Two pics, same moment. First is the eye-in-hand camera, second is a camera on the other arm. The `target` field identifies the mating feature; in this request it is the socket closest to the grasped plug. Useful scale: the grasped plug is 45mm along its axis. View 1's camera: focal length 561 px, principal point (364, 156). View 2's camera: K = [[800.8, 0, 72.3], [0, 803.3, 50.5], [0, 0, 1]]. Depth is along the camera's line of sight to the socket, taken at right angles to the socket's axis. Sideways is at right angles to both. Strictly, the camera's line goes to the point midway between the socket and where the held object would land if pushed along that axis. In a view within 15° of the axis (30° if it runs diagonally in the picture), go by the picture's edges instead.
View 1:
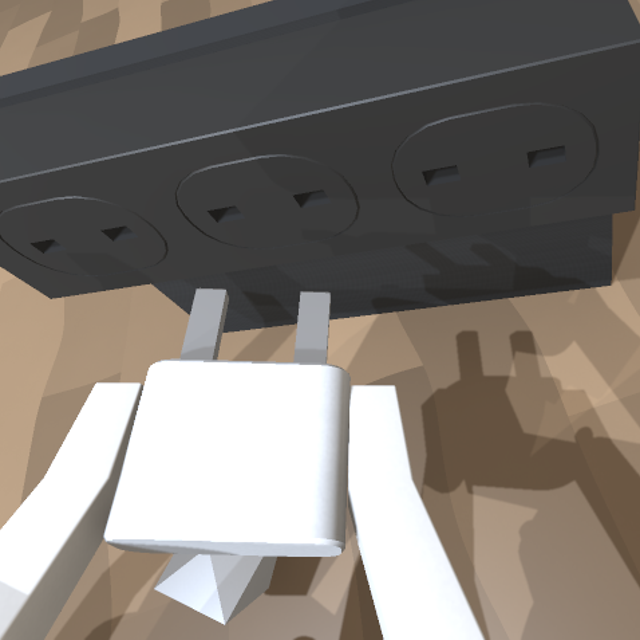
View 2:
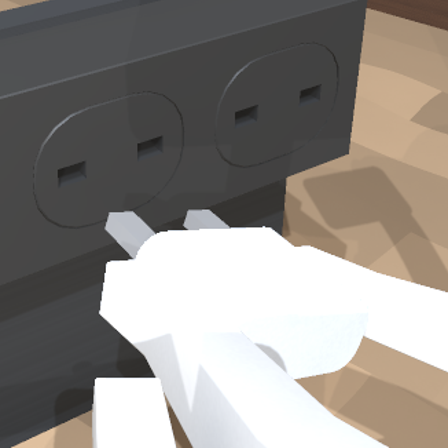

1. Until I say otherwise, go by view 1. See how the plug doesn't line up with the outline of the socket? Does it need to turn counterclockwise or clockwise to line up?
counterclockwise
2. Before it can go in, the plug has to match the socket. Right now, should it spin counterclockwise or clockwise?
counterclockwise
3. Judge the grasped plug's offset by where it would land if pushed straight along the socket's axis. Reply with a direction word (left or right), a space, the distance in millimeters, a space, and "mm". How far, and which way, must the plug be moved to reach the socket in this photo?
left 2.2 mm
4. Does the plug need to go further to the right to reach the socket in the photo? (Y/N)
N
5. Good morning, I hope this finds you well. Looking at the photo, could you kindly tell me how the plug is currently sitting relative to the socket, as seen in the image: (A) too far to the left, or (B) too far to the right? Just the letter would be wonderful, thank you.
B
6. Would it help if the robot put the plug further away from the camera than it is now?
No
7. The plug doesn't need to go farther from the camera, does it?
No, it doesn't.
